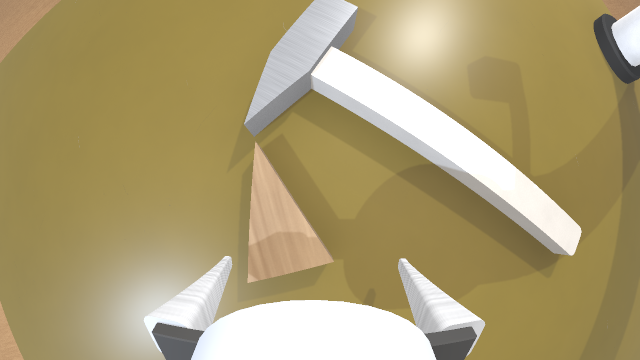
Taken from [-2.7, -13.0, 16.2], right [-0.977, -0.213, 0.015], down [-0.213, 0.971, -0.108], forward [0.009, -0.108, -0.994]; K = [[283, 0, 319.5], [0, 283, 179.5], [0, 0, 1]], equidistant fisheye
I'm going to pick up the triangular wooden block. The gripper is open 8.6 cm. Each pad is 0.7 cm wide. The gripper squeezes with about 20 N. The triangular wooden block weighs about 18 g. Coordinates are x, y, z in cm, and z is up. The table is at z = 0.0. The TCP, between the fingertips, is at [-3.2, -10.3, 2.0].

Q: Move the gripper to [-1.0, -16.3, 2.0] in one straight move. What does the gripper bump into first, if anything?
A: Nothing

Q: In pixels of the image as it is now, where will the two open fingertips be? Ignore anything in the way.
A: [217, 140] and [379, 142]

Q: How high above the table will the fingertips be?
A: 2.0 cm

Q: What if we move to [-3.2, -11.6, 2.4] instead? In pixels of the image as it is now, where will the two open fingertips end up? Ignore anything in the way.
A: [234, 237] and [406, 239]

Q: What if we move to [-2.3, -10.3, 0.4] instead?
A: [225, 252] and [375, 255]
